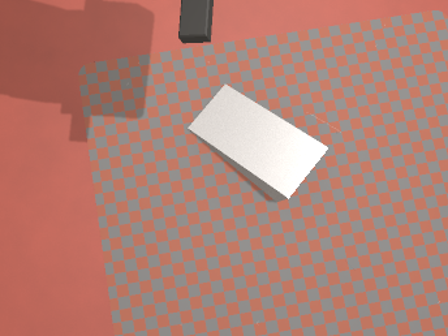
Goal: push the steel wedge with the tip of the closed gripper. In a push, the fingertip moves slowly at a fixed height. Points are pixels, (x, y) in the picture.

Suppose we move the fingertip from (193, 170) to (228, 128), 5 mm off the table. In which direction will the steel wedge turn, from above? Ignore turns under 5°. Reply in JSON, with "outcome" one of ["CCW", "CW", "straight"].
{"outcome": "CW"}
